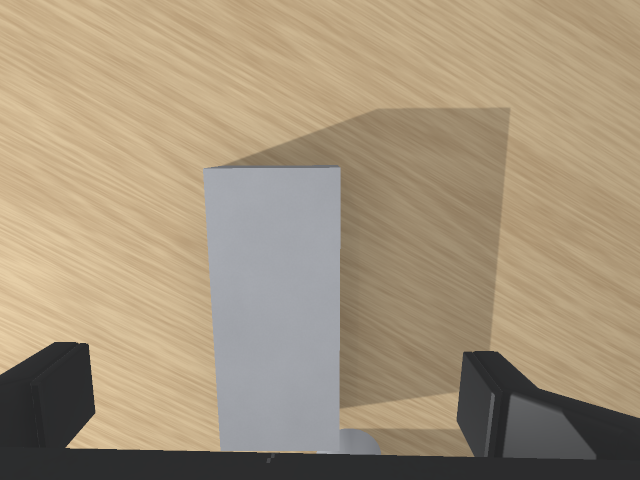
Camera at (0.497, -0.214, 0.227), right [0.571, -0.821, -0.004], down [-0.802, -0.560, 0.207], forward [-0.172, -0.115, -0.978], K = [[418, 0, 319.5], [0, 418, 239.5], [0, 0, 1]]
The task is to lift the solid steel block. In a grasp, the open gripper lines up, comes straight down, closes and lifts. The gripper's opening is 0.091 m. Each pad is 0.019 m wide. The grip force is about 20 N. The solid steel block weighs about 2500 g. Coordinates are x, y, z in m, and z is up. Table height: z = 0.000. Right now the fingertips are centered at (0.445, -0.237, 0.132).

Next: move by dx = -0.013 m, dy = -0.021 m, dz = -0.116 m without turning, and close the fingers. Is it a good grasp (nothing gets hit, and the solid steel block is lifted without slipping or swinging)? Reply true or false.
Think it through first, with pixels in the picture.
Open fingertips: (234, 301) and (405, 304)
Their height above the table: 0.016 m
Way in: a finger hits the solid steel block at (222, 332).
Answer: false
